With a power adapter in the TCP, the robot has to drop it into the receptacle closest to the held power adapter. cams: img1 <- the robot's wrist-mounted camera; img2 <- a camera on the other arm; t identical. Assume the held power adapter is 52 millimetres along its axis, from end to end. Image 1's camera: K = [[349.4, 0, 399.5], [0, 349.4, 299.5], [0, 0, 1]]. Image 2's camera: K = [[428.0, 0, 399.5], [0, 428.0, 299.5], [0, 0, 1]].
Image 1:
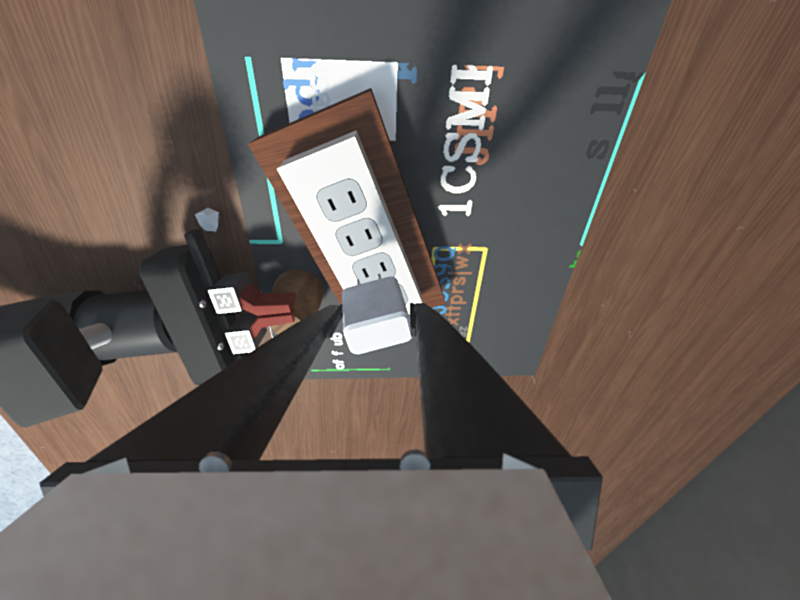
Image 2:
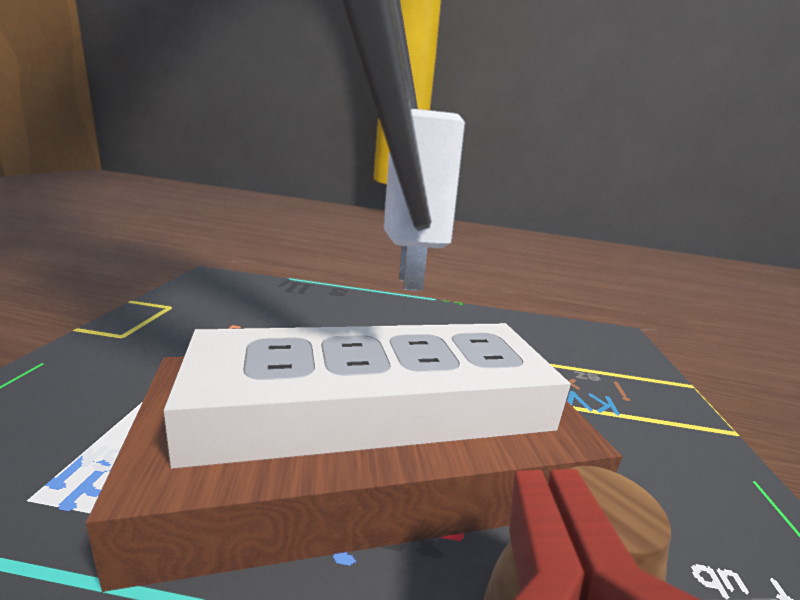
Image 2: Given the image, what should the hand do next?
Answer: Swing the power adapter's back end 6° toward the viewer, pivoting on its tip. Turn it 9° anticlockwise, as seen from its back end. Shift the power adapter 7.4 mm to the right and 2.3 mm away from the viewer. Then push it straight in.
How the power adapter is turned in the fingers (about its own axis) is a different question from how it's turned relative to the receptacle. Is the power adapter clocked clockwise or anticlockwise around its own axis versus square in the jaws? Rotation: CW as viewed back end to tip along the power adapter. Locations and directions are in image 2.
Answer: anticlockwise
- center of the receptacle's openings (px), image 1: (374, 269)
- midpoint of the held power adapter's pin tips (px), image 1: (369, 280)
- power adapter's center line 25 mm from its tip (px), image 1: (373, 303)
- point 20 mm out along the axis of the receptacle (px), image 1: (374, 286)
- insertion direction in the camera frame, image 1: [-0.05, -0.57, 0.82]
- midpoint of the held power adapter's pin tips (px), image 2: (410, 285)
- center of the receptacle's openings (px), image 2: (423, 351)
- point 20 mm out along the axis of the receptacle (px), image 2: (430, 300)
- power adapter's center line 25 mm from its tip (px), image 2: (417, 209)
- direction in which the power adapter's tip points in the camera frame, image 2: [-0.08, 0.96, 0.27]
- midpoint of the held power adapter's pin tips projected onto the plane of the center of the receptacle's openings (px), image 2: (402, 351)
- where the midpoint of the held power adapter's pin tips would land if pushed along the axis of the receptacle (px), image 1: (370, 260)
